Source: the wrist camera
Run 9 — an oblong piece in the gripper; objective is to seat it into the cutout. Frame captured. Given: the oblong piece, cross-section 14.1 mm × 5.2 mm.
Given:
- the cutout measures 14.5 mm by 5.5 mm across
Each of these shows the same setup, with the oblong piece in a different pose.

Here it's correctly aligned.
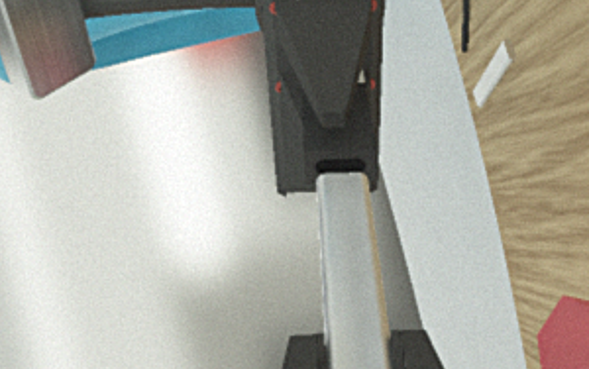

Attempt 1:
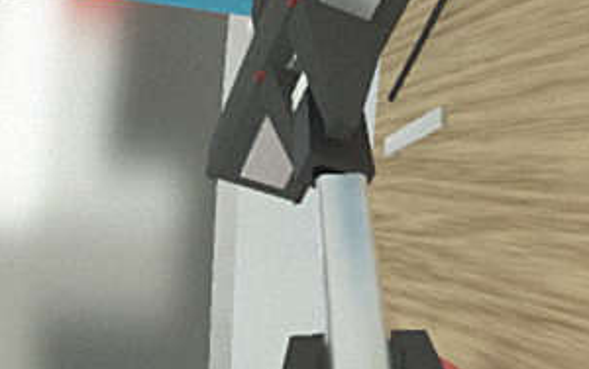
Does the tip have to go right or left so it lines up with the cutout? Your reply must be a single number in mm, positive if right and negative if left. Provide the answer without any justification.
-1.7
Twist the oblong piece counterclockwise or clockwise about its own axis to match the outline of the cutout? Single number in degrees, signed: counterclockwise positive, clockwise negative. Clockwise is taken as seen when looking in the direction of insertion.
-25
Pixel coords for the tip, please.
[341, 181]
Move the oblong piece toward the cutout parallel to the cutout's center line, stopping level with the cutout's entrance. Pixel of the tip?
[340, 168]

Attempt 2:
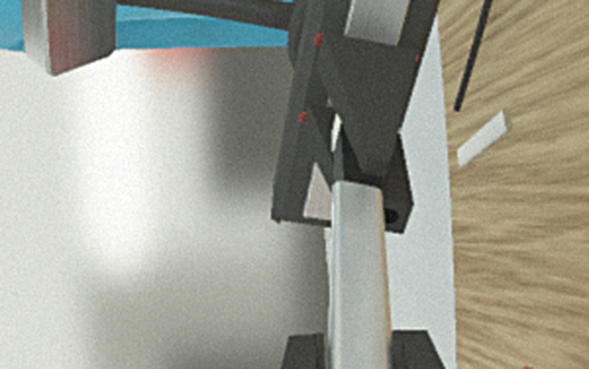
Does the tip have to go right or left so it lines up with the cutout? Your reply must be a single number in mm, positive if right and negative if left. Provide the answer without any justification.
4.3
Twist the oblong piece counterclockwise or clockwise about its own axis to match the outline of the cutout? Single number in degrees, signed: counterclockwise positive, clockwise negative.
1
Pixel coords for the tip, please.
[357, 191]
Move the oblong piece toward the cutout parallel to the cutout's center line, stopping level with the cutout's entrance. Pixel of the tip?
[357, 190]

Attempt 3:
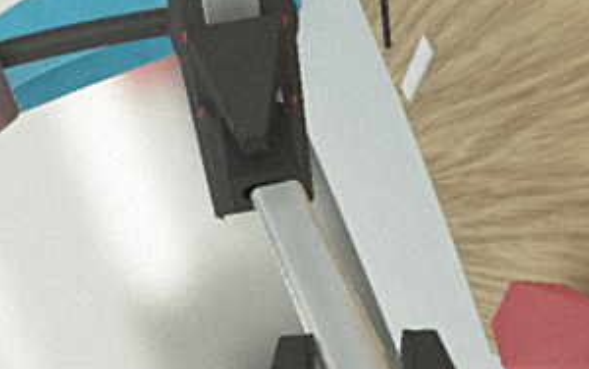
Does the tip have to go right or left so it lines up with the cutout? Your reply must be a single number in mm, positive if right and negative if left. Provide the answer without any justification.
-2.4
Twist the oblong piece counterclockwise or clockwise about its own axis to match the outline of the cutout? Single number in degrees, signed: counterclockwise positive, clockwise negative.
3
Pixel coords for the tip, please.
[276, 191]
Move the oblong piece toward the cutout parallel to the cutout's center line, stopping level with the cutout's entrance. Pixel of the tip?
[273, 179]

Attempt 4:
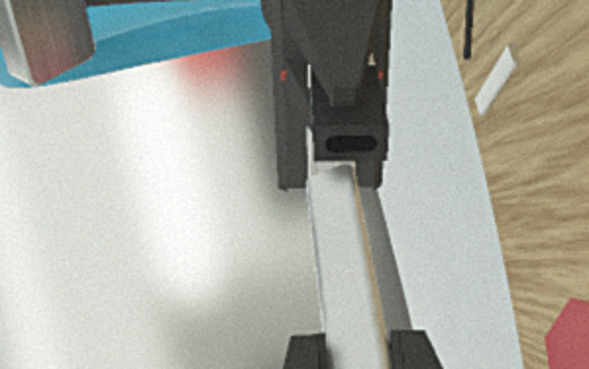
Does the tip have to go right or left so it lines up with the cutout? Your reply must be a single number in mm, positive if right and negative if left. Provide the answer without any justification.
6.8
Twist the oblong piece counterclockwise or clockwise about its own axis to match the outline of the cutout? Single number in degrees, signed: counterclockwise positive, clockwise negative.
-24
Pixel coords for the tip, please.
[329, 177]
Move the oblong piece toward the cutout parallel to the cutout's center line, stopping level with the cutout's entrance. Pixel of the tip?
[329, 169]

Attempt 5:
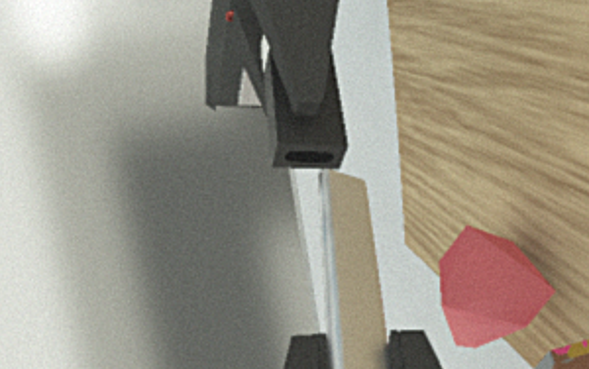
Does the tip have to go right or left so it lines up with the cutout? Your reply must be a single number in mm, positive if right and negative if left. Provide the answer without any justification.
-8.2
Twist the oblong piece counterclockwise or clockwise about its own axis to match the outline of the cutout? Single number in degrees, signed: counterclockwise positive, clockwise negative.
10
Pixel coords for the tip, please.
[342, 181]
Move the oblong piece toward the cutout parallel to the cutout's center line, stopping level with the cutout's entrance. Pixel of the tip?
[337, 147]

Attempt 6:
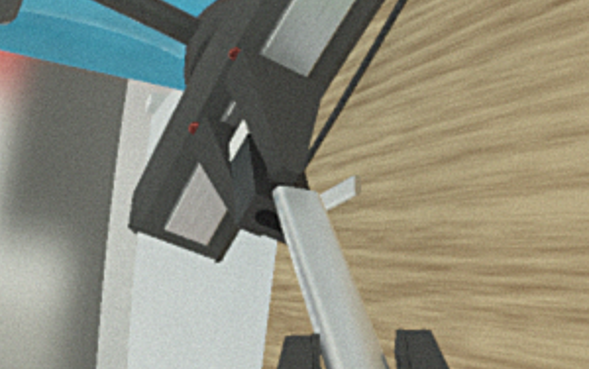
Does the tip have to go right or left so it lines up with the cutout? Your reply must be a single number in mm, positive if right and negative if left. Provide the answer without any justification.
-6.8
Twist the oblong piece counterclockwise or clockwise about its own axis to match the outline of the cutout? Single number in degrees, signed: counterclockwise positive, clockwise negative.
-12
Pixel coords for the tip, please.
[297, 196]
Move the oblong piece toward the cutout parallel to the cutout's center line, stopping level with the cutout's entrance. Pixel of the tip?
[296, 194]

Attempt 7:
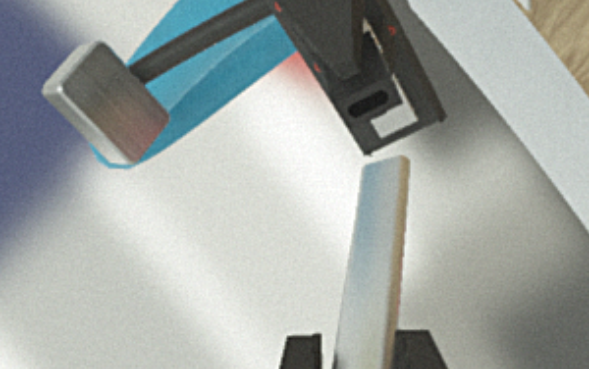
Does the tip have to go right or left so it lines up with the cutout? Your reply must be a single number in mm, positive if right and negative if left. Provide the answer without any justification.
0.7
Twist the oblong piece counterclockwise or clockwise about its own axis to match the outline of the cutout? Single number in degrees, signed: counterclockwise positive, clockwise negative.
2
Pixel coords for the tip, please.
[385, 166]
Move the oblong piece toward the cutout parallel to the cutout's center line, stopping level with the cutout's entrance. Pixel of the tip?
[362, 93]
